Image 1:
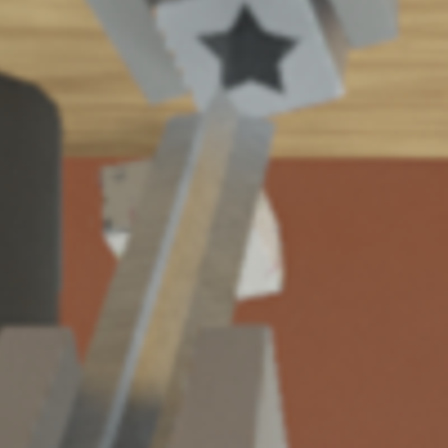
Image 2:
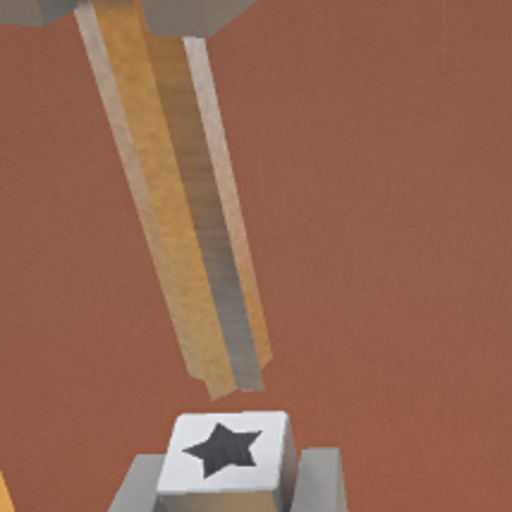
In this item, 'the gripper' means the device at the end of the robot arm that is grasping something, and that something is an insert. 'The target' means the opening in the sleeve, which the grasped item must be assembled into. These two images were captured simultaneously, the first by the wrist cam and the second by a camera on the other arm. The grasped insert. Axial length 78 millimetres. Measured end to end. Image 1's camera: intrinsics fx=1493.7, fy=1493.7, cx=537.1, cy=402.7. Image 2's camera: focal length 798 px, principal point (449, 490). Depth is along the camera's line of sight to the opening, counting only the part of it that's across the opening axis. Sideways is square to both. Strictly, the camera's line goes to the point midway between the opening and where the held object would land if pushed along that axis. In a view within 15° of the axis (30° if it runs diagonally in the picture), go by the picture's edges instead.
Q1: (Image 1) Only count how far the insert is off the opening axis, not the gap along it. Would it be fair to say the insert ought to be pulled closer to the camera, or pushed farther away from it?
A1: pulled

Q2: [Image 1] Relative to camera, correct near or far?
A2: Near
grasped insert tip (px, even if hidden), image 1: (224, 131)
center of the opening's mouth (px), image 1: (249, 53)
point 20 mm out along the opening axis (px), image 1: (228, 129)
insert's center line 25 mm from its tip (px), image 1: (194, 240)
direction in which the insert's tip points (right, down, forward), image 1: [-0.02, -0.64, 0.77]
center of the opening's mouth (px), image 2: (224, 449)
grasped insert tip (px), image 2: (234, 378)
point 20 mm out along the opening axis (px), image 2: (195, 352)
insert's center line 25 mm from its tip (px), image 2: (196, 235)
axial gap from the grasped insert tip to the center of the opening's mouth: 12 mm
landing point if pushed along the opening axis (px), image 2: (248, 431)
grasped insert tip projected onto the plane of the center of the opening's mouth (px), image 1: (236, 87)

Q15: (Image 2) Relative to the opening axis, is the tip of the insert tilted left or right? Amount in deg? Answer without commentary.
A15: 0 degrees
